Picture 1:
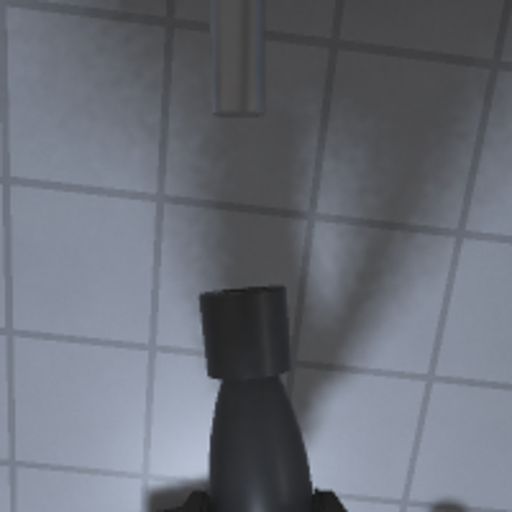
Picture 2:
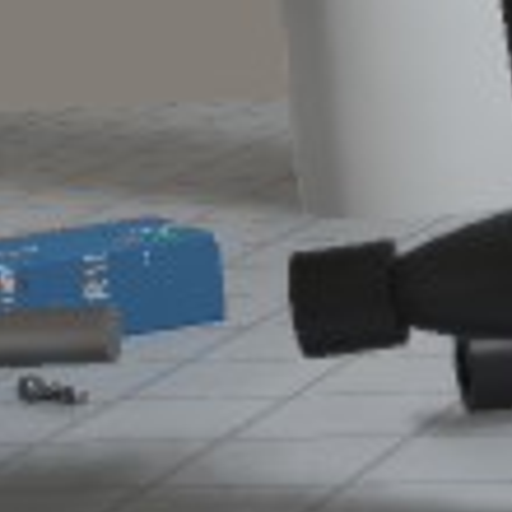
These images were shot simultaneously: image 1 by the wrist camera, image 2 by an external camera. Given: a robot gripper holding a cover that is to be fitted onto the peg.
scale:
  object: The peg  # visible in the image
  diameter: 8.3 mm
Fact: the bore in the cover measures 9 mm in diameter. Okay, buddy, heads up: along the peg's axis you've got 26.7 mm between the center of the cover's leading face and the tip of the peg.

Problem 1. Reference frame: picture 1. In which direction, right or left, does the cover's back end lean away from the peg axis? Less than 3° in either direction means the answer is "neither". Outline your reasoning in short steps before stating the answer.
Leading end at [242, 290]
30 mm back along its center line: [257, 460]
If it were straight, that would be at [244, 456]
The difference has a component of 12.9 px right
At about 5.52 px/mm, that's 12.9 / 5.52 = 2.3 mm
Its back end leans asin(2.3 / 30) = 4° that way, so its leading end points left
So: right
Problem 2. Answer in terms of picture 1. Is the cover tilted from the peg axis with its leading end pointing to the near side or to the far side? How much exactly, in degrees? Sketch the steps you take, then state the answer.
If it were straight, the cover would be seen about 97° from end-on
It's seen about 93° from end-on
Its back end leans 97 - 93 = 4° to the near side, so its leading end points to the far side
So: far side, 4°
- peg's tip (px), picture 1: [238, 114]
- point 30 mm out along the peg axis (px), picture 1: [241, 307]
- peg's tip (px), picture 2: [112, 332]
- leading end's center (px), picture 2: [299, 306]
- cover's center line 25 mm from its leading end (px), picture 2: [479, 281]
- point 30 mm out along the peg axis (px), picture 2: [324, 321]
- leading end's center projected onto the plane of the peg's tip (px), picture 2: [111, 316]
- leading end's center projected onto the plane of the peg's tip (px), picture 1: [239, 112]
